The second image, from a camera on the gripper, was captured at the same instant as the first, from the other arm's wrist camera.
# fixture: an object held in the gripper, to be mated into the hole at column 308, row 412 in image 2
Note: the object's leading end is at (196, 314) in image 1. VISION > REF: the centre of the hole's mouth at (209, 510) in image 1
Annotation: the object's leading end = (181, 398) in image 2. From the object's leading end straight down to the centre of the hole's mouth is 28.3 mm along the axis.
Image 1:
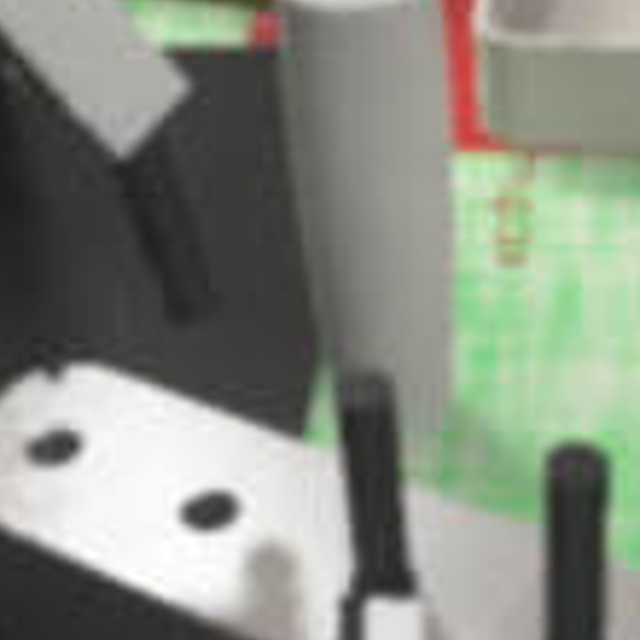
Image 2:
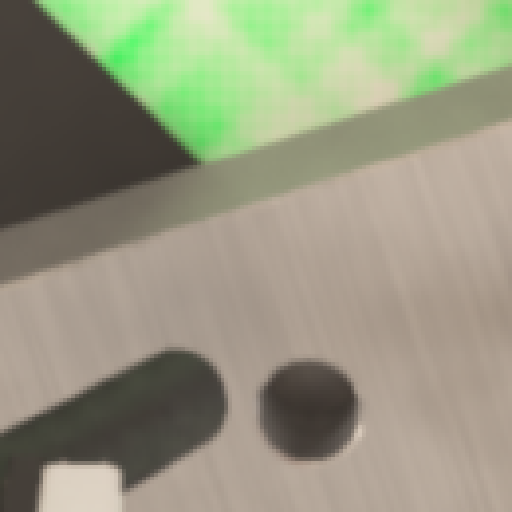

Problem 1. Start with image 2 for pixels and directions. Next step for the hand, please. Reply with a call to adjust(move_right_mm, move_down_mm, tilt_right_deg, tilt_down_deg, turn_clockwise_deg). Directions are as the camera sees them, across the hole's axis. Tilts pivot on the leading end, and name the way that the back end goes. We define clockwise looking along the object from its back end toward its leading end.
adjust(9.5, 8.8, 21, 0, 0)
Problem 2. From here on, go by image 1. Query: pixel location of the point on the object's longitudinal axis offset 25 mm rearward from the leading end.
(141, 161)
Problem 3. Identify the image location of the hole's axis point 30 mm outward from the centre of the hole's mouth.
(182, 359)
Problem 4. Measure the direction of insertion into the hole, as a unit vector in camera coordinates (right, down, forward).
[0.08, 0.77, 0.63]
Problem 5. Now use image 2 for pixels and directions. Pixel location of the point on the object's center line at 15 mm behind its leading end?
(94, 446)
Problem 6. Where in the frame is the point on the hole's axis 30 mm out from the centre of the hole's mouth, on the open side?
(296, 511)
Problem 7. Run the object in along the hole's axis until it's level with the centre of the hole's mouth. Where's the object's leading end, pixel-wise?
(207, 320)
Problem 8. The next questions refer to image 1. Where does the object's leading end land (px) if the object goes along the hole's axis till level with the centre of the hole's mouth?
(220, 455)
